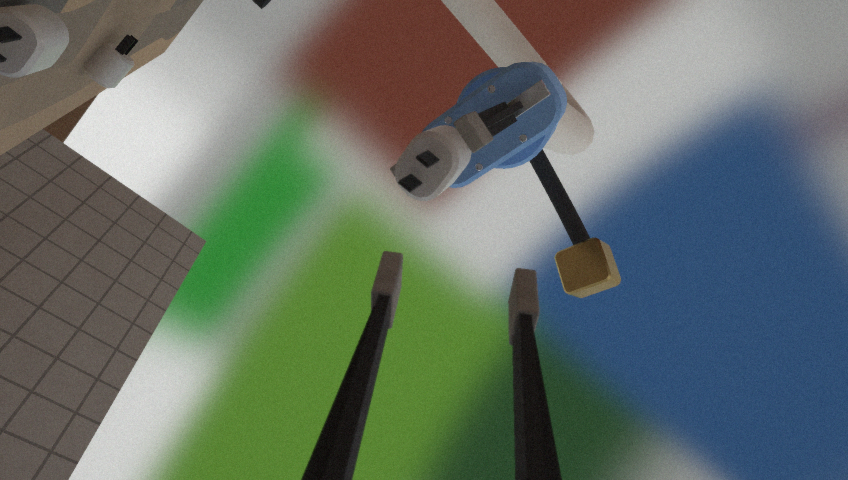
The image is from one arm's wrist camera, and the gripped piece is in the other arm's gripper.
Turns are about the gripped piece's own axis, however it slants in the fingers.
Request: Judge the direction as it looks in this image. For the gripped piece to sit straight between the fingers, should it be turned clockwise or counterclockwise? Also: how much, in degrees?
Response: Clockwise, 18 deg
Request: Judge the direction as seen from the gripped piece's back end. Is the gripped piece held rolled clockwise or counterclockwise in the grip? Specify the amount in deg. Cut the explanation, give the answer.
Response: Clockwise, 18 deg
